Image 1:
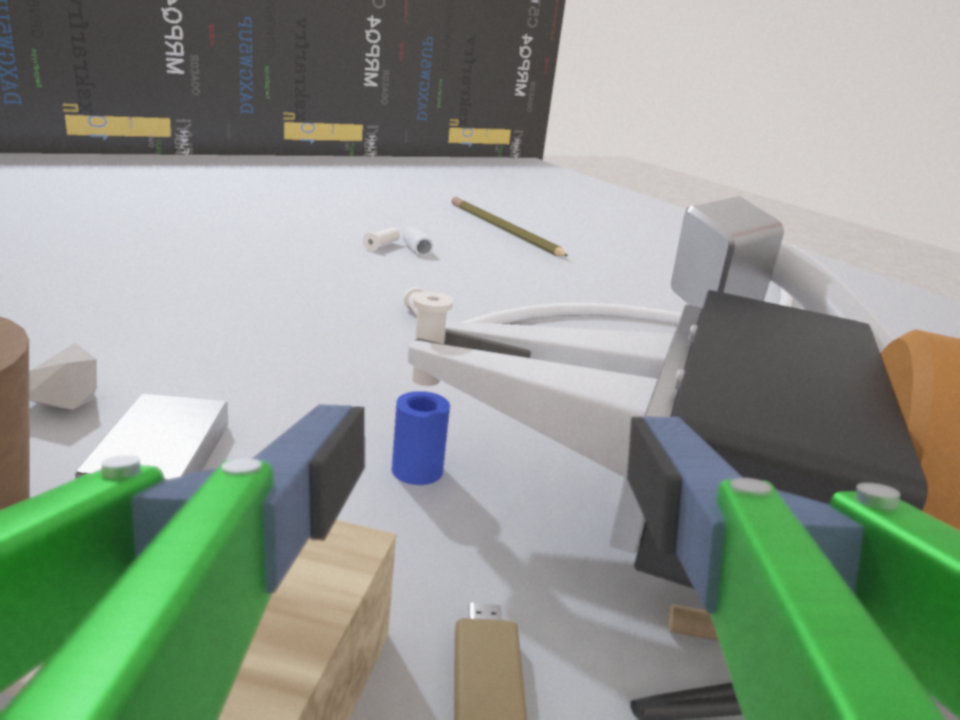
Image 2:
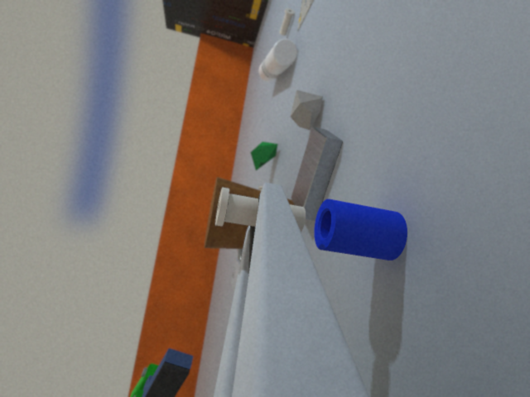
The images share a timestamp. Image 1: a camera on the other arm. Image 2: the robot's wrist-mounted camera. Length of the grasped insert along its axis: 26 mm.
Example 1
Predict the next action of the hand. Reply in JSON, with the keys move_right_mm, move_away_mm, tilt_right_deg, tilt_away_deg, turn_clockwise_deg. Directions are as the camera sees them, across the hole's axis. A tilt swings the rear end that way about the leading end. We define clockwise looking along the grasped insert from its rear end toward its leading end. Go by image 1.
{"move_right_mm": -0.2, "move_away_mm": 0.0, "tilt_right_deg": 0, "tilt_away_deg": 0, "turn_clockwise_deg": 0}

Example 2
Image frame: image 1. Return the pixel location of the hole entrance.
(423, 403)

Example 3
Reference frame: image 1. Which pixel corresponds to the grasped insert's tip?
(426, 379)

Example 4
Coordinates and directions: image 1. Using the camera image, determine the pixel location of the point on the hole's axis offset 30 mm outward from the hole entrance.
(431, 312)

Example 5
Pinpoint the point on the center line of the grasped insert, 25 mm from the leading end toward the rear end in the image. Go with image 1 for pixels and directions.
(433, 302)

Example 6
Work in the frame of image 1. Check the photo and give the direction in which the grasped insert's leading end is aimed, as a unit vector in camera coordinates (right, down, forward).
[-0.11, 0.90, 0.41]

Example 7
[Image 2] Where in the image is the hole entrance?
(324, 224)

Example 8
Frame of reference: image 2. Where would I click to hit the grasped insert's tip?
(300, 220)

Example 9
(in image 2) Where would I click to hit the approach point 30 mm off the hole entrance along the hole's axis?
(233, 208)

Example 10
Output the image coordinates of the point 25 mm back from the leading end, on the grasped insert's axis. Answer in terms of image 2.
(222, 206)

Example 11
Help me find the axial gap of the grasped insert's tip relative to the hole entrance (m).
0.0081 m

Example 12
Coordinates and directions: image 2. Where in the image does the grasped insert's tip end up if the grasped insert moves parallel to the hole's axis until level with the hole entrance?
(324, 224)

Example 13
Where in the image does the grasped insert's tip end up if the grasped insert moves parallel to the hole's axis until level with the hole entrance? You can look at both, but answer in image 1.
(423, 403)

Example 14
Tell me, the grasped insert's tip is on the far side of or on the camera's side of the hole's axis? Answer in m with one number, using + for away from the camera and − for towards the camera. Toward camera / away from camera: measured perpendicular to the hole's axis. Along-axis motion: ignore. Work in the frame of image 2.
-0.0002
